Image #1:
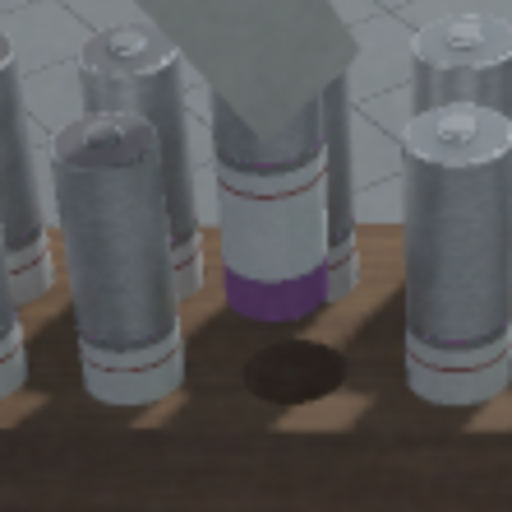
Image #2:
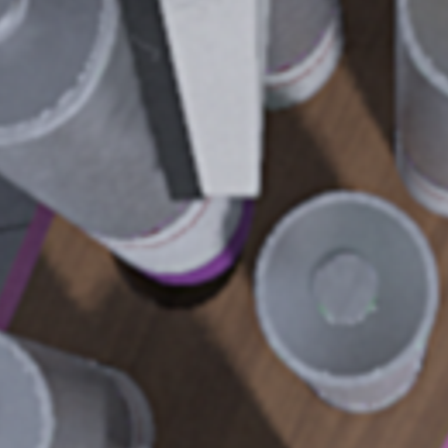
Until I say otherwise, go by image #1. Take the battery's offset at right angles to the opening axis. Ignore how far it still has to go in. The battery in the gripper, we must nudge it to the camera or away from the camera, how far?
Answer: To the camera, 2.4 mm.

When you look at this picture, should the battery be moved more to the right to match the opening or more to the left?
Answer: right

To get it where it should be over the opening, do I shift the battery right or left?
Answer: right

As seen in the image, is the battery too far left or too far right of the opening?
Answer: Too far left
